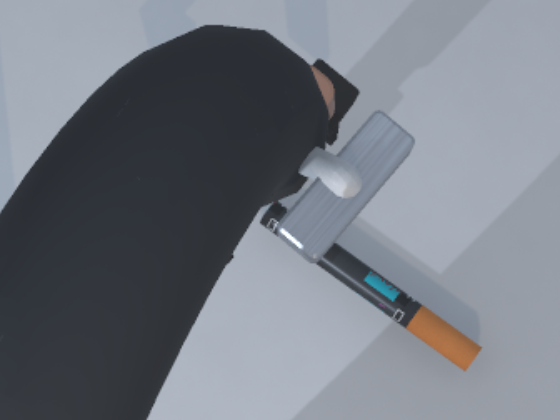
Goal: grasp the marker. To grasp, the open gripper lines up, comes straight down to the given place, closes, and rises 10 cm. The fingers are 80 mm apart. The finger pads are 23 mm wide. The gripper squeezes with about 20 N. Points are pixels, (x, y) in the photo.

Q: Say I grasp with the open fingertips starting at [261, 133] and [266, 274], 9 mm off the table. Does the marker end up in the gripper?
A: No.
